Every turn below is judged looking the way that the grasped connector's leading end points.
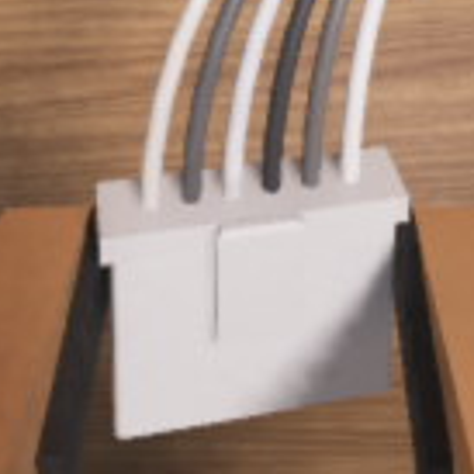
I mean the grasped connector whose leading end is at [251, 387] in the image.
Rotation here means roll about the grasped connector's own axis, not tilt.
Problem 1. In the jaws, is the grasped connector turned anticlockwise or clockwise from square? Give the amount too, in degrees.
anticlockwise, 12°
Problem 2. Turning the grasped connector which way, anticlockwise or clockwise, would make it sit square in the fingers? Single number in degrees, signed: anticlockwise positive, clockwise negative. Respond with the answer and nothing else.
-12
